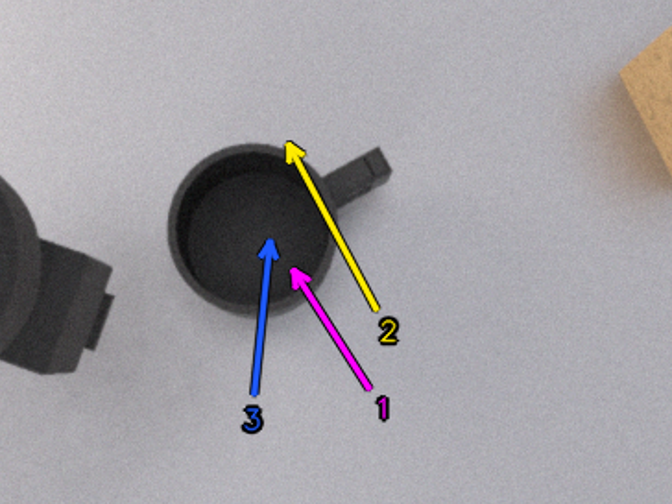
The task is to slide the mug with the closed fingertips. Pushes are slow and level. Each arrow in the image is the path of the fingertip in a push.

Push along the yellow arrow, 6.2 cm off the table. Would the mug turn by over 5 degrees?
Yes.

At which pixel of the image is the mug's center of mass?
(268, 229)

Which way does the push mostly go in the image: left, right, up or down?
up
